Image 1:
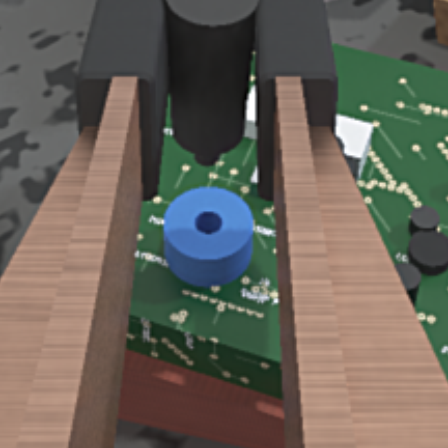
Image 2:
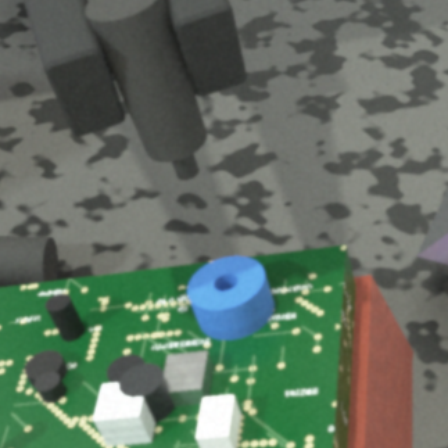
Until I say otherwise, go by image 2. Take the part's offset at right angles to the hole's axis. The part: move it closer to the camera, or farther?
Closer
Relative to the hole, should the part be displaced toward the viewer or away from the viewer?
Toward the viewer
